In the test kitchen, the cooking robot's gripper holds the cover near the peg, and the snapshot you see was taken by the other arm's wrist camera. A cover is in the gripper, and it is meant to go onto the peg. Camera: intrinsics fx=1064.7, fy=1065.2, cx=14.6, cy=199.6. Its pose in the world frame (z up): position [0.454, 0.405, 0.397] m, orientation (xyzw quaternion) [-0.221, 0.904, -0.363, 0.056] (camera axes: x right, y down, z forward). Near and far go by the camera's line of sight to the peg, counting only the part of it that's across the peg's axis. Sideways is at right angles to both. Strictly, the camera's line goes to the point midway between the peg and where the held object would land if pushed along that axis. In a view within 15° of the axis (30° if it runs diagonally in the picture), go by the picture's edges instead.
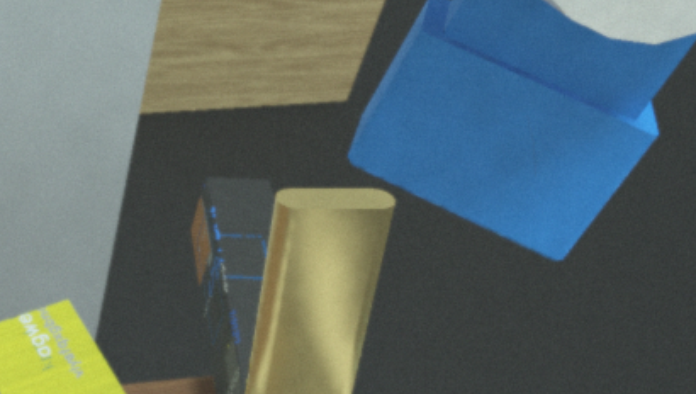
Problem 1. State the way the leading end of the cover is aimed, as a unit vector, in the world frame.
[0.12, 0.27, -0.96]
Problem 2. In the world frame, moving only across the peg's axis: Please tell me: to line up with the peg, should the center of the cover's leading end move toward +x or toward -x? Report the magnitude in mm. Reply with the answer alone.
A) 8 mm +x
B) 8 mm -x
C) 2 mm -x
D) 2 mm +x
A
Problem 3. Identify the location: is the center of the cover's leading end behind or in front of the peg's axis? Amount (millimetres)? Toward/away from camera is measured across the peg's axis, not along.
7 mm in front
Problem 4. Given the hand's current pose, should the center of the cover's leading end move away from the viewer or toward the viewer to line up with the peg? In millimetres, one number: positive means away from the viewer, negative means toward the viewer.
7
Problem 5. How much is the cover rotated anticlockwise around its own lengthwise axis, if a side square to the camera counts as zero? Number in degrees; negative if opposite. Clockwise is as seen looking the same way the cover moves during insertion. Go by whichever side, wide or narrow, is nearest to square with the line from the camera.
10
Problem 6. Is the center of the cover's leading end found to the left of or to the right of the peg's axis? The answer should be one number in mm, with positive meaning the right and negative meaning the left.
8
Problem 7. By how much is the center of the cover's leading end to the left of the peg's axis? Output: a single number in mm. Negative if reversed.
-8
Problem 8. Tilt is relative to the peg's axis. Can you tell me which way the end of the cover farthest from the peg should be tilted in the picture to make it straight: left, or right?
Left
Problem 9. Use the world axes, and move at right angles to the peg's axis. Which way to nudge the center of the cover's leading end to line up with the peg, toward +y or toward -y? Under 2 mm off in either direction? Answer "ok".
-y
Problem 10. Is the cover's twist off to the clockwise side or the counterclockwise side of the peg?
clockwise
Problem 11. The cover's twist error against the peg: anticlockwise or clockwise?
The twist error is clockwise.
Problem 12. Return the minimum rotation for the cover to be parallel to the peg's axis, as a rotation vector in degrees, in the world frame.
[-4, 16, 4]
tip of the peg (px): [335, 198]
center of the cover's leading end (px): [454, 186]
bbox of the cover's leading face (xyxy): [344, 115, 560, 266]
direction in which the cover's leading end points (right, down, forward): [-0.28, 0.78, 0.56]
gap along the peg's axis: 7 mm
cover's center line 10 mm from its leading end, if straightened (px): [489, 52]
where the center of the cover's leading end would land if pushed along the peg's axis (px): [433, 268]
